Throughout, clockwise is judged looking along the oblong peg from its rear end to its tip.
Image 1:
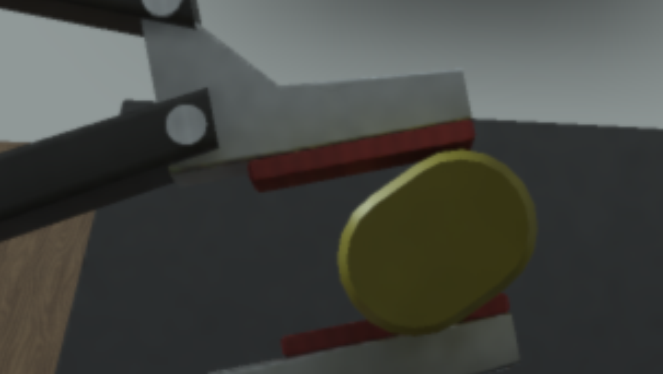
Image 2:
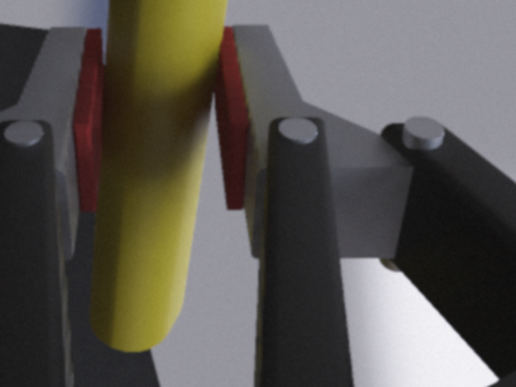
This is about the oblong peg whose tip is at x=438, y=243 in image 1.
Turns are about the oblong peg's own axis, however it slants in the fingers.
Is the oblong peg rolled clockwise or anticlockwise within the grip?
clockwise
